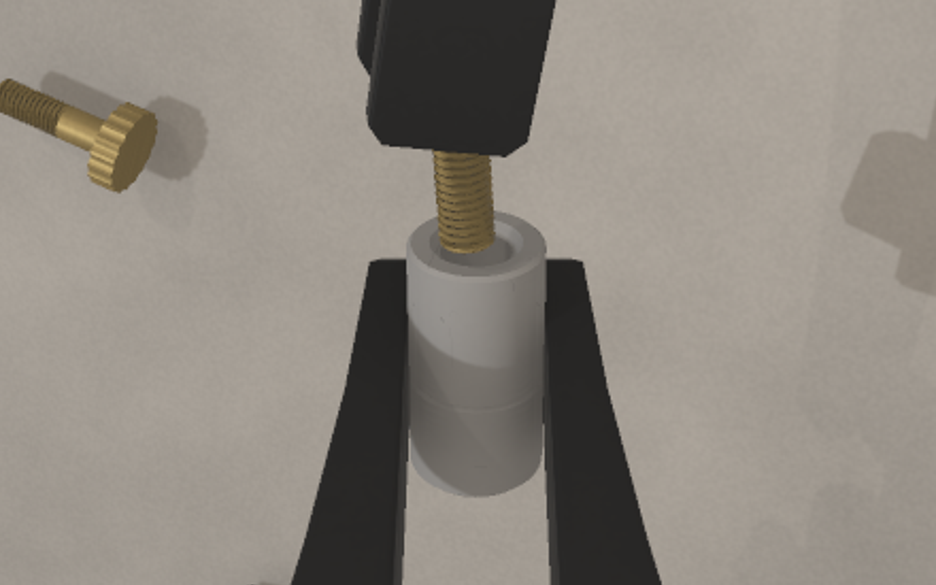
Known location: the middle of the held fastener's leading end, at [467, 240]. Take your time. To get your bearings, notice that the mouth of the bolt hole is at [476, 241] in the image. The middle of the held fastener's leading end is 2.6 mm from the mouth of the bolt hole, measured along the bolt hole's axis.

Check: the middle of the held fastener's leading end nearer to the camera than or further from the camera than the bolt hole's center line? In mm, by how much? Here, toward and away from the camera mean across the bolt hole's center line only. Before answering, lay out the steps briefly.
Leading end at [467, 240], bolt hole at [476, 241]
Gap along the axis ≈ 2.6 mm
Pushed straight in, it lands at [467, 266]
Its miss has a component of 24.2 px nearer to the camera
Scale that way ≈ 5.88 px/mm
Offset = 24.2 / 5.88 = 4.1 mm
=> Nearer, 4.1 mm
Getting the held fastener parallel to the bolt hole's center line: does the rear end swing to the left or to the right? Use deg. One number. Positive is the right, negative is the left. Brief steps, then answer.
Leading end at [467, 240]
10 mm back along its center line: [460, 136]
If it were straight, that would be at [467, 137]
The difference has a component of 7.0 px to the left
At about 11.87 px/mm, that's 7.0 / 11.87 = 0.6 mm
Its rear end leans asin(0.6 / 10) = 3° that way, so its leading end points to the right
=> 3
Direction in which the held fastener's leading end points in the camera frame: [0.06, 0.92, 0.39]
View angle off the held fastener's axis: 61 deg
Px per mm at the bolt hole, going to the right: 11.2
